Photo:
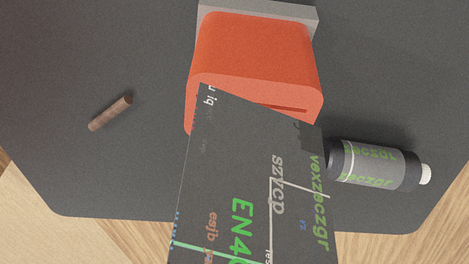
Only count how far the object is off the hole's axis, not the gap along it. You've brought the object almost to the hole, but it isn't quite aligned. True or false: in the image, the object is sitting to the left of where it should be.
False
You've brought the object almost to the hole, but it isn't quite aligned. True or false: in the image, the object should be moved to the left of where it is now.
True
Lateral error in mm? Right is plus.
5.0 mm
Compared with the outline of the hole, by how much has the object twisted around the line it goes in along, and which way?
Clockwise, 18.4°.
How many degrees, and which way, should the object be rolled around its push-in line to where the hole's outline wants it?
18.4° counterclockwise.
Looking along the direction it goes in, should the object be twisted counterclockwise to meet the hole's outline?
Yes.
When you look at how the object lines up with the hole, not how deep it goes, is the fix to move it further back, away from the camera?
Yes
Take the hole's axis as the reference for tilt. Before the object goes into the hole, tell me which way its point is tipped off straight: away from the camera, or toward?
Toward
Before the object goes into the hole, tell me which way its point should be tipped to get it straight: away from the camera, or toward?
Away
